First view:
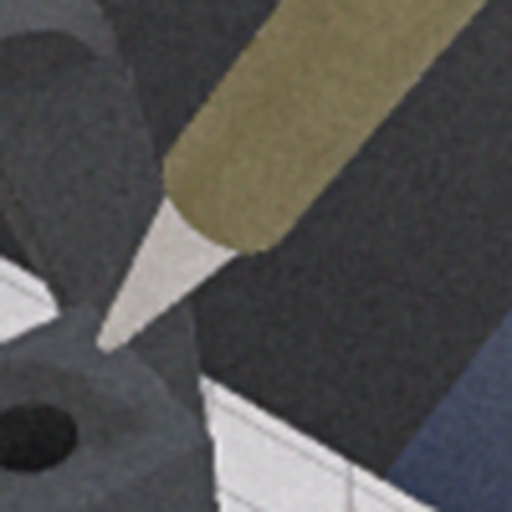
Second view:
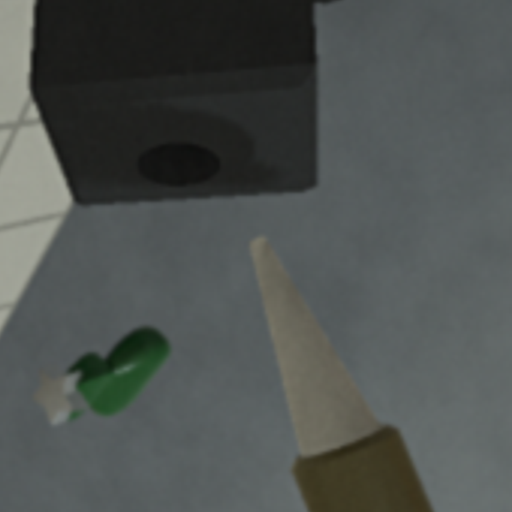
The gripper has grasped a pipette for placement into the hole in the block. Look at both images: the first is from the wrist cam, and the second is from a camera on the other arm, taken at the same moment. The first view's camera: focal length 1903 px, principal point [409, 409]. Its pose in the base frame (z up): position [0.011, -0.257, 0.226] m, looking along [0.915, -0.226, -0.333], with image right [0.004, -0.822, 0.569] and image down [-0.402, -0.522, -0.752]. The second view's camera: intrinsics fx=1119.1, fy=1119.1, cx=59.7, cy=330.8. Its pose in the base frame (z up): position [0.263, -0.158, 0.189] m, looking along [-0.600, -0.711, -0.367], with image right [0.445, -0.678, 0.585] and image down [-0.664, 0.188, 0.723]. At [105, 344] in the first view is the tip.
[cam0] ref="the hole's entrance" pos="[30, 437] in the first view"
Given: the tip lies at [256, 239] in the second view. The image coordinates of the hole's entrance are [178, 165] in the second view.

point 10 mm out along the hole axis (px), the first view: [21, 374]
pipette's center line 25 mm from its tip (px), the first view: [215, 207]
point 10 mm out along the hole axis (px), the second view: [177, 236]
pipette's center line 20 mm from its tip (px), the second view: [321, 393]
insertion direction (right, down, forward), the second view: [0.05, -0.92, 0.39]
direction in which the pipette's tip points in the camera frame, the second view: [-0.37, -0.93, 0.08]
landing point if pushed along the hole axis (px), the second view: [254, 166]
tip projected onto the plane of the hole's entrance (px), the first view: [111, 408]
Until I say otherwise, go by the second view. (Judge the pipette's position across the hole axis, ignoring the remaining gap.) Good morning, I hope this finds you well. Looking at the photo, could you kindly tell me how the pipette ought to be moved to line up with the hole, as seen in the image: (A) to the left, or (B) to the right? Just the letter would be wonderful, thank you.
A
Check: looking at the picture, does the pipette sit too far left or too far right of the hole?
Too far right
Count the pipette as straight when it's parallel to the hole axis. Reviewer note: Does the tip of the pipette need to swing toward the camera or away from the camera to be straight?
The tip needs to swing 21° away from the camera.
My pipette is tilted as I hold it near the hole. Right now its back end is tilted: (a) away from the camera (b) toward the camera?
a
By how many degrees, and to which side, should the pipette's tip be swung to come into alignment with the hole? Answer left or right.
22 degrees, right
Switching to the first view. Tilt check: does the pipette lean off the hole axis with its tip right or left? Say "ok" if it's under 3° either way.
left
